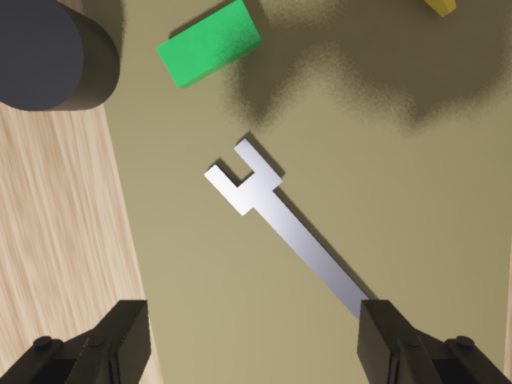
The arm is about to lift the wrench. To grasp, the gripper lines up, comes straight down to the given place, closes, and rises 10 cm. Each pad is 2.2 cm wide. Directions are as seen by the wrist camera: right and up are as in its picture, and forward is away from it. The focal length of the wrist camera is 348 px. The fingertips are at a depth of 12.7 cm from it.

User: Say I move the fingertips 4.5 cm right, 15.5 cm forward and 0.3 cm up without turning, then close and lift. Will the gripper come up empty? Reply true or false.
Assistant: false

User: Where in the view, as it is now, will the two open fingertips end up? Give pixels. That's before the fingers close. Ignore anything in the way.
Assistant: (263, 248) and (357, 248)

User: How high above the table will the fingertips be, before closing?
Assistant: 0.6 cm

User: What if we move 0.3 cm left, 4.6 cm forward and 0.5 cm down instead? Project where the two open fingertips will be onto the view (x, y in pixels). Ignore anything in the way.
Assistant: (172, 300) and (325, 300)

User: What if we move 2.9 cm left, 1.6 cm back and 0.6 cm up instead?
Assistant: (44, 327) and (282, 327)

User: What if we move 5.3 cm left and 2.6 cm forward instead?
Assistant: (47, 303) and (220, 303)

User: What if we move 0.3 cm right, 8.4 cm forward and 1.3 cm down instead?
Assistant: (197, 294) and (323, 294)

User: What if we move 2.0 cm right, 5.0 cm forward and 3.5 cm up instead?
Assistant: (218, 220) and (368, 220)

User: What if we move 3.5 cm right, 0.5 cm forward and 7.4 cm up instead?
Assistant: (247, 125) and (448, 126)
